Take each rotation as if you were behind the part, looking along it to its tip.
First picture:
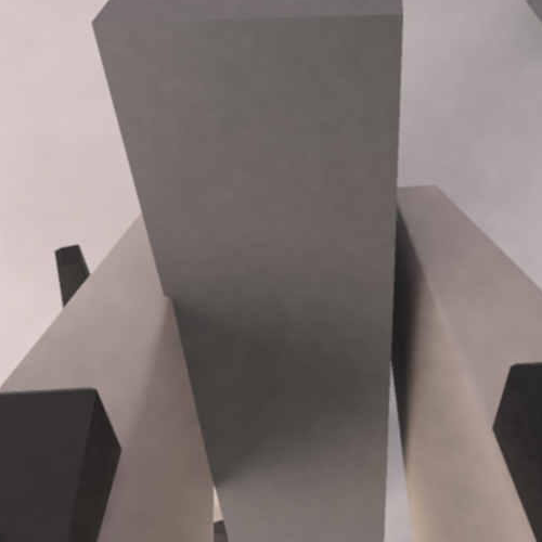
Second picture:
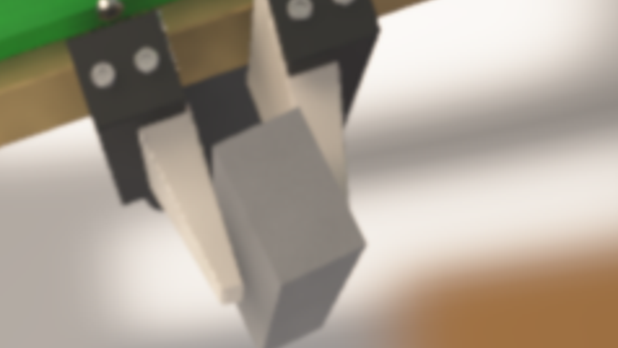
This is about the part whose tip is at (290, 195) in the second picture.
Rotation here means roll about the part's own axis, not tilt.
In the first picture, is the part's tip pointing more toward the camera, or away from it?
Away
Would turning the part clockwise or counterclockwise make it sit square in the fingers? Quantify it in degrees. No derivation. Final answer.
7° counterclockwise
